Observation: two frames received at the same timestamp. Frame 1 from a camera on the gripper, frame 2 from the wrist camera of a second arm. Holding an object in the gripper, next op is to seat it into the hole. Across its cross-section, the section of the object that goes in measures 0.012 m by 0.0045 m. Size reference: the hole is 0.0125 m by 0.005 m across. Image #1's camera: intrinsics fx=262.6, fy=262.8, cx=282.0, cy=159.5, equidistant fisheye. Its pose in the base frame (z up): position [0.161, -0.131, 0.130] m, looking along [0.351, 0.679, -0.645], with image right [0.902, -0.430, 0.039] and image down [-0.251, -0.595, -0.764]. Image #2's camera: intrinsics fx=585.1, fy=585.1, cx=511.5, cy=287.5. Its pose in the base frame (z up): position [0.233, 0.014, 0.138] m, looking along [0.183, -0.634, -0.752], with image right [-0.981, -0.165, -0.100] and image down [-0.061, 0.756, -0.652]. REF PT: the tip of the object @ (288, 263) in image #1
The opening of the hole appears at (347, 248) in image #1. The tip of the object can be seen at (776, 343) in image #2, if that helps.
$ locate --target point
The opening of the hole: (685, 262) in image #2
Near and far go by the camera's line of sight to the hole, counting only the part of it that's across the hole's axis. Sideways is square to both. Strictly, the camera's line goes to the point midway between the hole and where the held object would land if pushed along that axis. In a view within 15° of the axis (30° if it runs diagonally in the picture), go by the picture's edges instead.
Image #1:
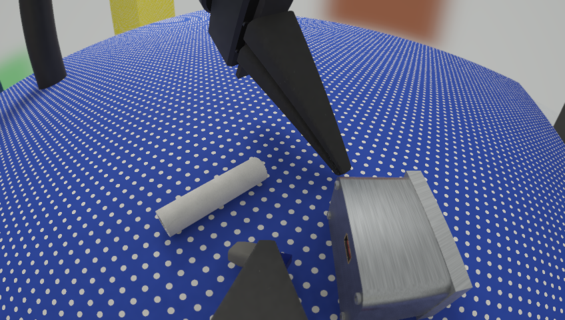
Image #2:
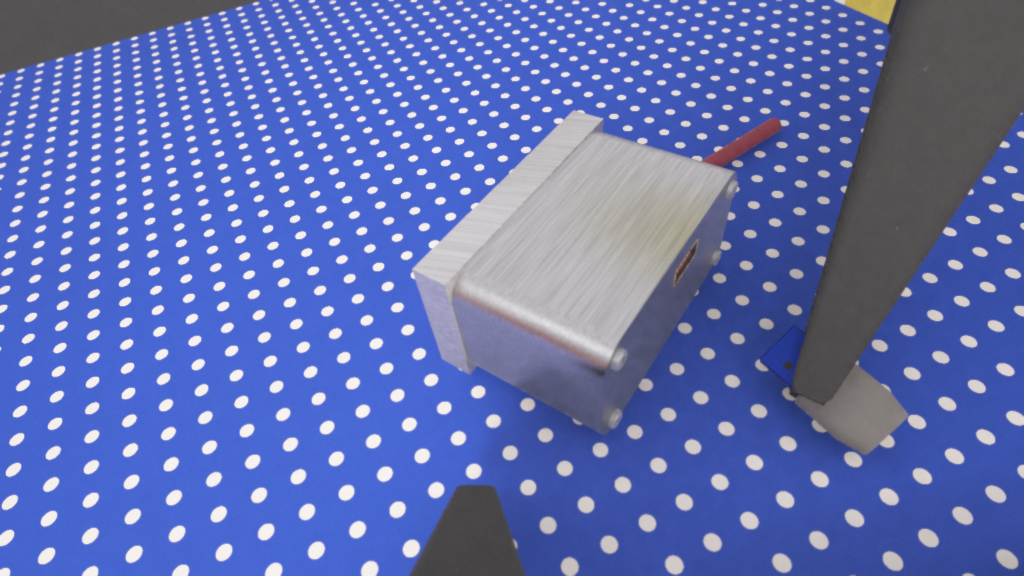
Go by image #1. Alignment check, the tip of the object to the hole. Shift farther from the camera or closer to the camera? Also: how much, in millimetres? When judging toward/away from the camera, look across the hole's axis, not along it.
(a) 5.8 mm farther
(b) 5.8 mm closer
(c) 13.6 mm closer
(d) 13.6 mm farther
c

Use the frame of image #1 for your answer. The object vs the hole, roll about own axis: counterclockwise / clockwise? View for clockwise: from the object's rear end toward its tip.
Counterclockwise

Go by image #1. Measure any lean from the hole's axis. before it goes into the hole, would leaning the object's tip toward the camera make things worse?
yes

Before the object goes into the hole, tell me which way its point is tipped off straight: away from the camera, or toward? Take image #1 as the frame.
Toward

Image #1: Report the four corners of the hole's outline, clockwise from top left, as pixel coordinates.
(346, 234), (350, 257), (348, 262), (344, 239)

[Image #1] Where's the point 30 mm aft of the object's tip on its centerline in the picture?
(234, 251)

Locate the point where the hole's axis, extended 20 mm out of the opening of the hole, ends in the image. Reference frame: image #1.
(304, 249)

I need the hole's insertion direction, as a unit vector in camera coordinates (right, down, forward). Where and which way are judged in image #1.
[1.00, 0.03, 0.03]

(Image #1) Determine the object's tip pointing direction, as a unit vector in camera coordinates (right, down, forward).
[0.95, 0.10, -0.29]

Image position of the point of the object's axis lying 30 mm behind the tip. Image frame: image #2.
(884, 434)

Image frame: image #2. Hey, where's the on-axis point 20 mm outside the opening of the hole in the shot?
(766, 293)

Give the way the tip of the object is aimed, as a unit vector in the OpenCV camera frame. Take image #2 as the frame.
[-0.62, -0.65, 0.45]

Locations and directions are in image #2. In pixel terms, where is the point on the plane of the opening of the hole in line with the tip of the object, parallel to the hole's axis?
(678, 302)

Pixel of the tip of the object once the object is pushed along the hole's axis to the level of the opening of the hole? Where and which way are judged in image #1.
(340, 262)
